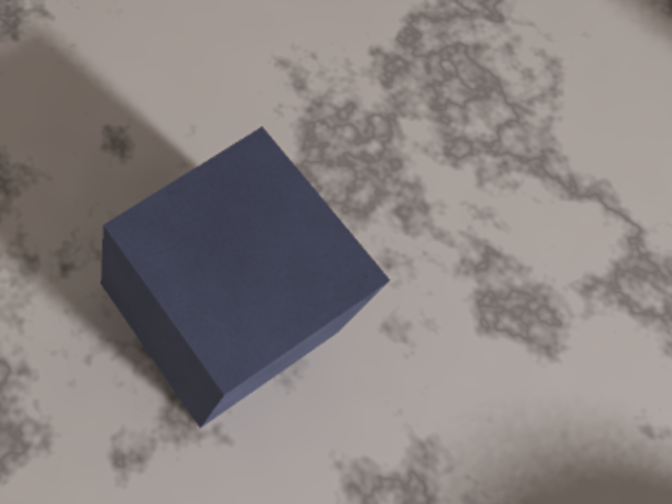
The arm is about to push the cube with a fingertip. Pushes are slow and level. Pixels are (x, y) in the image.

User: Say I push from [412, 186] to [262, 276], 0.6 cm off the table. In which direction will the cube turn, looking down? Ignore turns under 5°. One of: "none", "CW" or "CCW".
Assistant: none
